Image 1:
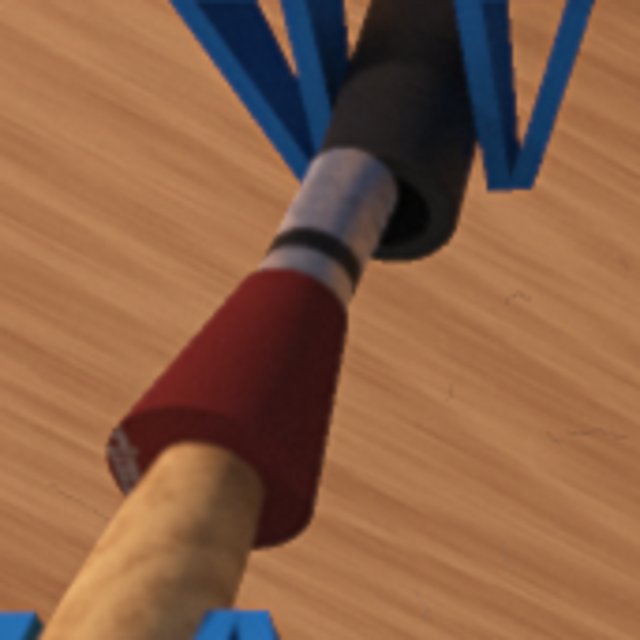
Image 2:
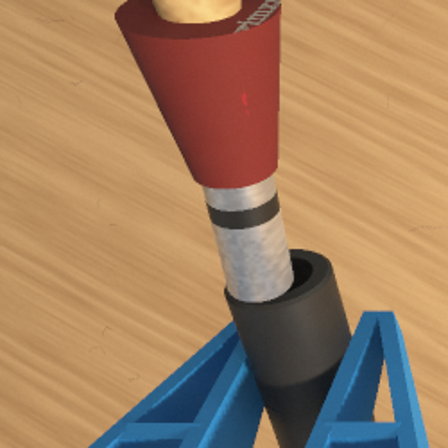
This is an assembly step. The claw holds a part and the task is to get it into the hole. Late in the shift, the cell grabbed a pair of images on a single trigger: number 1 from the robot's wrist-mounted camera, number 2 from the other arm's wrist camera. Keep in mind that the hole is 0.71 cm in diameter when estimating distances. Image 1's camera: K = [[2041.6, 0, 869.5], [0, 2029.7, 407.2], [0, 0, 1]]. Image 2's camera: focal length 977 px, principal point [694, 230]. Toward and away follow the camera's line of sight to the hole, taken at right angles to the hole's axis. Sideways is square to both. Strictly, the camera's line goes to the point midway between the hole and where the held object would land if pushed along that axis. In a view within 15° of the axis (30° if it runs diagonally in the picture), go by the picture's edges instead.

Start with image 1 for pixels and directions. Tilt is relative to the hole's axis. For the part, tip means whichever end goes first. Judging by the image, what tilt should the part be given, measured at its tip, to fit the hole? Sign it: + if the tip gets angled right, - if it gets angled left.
-5.5°
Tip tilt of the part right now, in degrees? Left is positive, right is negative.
-5.5°
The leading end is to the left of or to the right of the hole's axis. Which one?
Left
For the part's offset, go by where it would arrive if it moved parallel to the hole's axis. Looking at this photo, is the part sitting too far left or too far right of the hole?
It's sitting too far left.
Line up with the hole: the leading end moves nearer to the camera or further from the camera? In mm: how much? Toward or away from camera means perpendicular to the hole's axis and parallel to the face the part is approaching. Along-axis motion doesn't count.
3.9 mm further
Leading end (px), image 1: [354, 181]
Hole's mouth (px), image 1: [381, 210]
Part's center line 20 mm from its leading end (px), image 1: [260, 377]
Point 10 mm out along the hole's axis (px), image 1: [354, 303]
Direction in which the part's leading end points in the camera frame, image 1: [0.12, -0.70, 0.70]
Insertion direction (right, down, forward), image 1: [0.02, -0.71, 0.70]
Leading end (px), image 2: [261, 284]
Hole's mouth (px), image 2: [278, 276]
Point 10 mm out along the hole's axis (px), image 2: [252, 195]
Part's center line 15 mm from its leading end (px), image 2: [232, 154]
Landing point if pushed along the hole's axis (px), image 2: [267, 302]
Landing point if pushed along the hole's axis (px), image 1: [361, 161]
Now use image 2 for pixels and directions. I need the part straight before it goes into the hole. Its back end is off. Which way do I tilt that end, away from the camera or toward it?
Away from the camera.
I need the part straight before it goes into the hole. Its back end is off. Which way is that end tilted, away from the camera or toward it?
Toward the camera.
